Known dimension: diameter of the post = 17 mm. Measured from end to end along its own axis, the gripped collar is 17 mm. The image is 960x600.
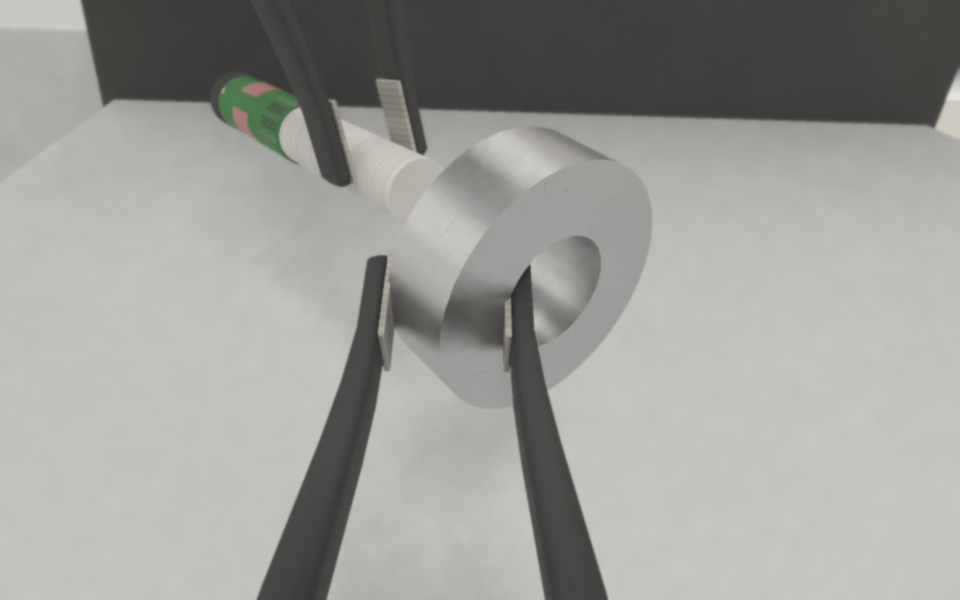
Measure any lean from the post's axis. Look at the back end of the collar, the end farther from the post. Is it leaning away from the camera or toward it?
Away
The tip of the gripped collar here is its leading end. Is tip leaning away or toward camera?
toward
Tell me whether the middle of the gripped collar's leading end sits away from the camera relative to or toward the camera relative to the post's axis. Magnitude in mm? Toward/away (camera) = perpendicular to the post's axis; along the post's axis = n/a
toward, 1.9 mm
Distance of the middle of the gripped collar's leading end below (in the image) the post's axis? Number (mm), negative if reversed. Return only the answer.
3.4
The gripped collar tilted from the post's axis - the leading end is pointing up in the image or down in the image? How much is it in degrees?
up, 5.7°
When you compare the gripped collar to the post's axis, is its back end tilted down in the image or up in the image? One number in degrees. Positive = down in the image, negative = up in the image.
5.7
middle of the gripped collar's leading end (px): (498, 252)
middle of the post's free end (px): (419, 193)
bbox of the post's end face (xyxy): [389, 158, 448, 227]
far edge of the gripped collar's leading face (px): (563, 284)
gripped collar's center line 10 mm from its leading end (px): (530, 276)
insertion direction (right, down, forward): [-0.61, -0.39, 0.69]
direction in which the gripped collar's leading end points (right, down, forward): [-0.61, -0.50, 0.62]
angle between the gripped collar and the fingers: 39.1°
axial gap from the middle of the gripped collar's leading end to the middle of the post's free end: 34.4 mm
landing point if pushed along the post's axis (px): (407, 203)
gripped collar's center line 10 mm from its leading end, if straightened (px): (531, 270)
